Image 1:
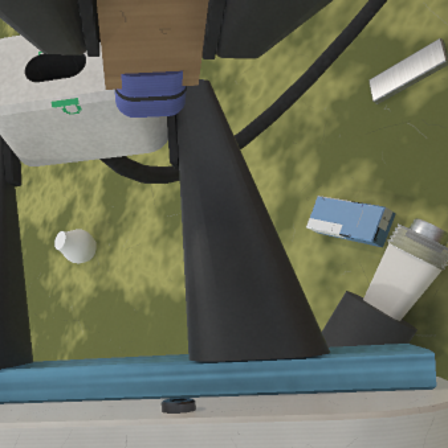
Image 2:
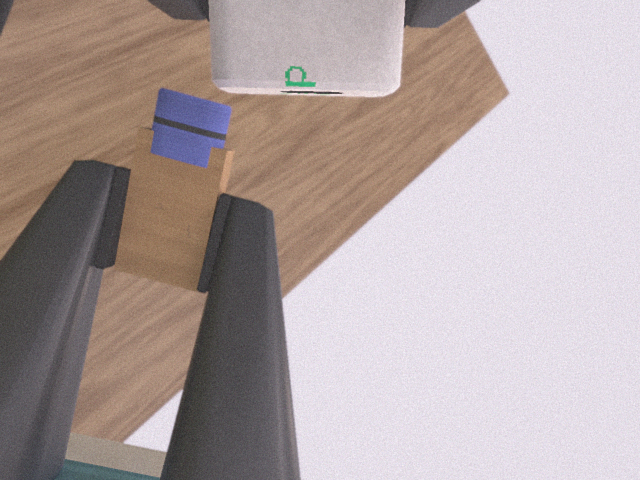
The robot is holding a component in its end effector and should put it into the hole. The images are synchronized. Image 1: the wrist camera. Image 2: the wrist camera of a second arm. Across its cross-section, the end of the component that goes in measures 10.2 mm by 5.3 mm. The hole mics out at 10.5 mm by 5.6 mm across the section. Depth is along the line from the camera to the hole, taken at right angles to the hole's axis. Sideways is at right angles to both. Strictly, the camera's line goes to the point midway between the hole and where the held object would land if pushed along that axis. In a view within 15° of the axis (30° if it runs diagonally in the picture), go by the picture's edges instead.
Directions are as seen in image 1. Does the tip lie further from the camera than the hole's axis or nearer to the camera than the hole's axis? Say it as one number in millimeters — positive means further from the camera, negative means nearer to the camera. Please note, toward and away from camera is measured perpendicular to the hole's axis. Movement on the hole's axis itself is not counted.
-16.3
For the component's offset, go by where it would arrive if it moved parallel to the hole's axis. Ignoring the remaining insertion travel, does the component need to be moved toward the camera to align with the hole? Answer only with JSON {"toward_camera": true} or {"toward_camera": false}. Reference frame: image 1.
{"toward_camera": false}
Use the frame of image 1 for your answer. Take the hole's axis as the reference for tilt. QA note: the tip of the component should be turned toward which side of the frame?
Right
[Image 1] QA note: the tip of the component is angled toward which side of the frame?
Left
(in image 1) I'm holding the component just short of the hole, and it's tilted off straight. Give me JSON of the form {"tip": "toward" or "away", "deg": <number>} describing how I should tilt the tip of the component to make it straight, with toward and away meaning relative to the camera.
{"tip": "toward", "deg": 6}
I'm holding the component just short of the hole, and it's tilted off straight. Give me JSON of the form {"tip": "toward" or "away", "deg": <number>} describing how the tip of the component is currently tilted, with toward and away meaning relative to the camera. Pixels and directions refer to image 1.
{"tip": "away", "deg": 6}
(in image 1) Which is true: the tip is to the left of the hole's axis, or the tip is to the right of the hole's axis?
Right
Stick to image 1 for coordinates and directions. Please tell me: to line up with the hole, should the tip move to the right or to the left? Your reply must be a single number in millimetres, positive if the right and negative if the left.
-11.0
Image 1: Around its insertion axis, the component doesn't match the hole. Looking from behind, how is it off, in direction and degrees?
Counter-clockwise by 5°
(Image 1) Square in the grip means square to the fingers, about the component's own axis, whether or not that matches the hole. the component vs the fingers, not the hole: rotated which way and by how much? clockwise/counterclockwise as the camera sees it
counterclockwise, 5°
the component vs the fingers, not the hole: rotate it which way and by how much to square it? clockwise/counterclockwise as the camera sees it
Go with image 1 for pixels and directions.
clockwise, 5°
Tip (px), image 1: [150, 102]
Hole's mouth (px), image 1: [55, 65]
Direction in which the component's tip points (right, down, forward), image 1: [-0.03, 0.30, 0.95]
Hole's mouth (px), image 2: [312, 92]
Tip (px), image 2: [196, 97]
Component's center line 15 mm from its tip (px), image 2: [175, 200]
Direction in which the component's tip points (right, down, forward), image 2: [0.26, -0.94, -0.21]
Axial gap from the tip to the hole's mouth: 1.8 mm
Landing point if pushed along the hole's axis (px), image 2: [195, 83]
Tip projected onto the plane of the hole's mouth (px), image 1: [153, 109]
